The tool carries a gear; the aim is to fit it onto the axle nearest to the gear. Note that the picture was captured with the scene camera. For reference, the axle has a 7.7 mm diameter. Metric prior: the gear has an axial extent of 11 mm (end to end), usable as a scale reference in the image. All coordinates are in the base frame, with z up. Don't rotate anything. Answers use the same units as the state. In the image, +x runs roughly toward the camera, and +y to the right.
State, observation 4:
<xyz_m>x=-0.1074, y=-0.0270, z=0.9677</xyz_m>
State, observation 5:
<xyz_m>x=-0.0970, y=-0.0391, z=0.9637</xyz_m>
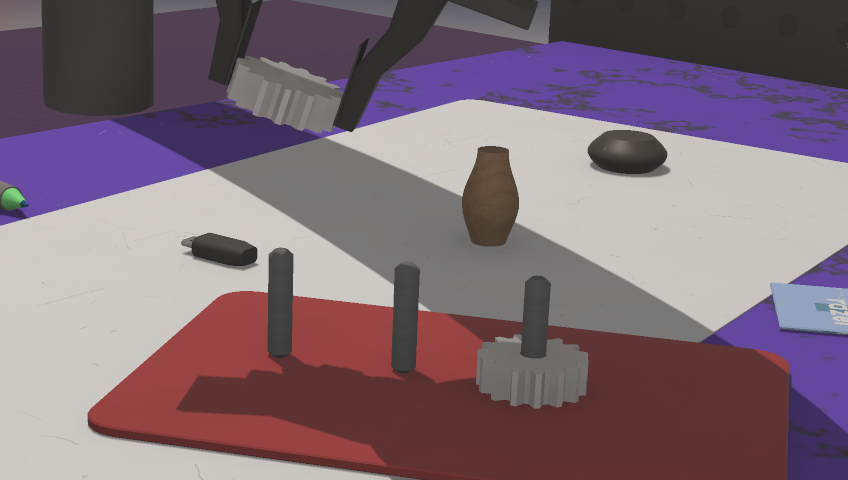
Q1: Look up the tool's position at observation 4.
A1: x=-0.1074, y=-0.0270, z=0.9677

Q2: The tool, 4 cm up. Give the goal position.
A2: x=-0.0970, y=-0.0391, z=1.0037
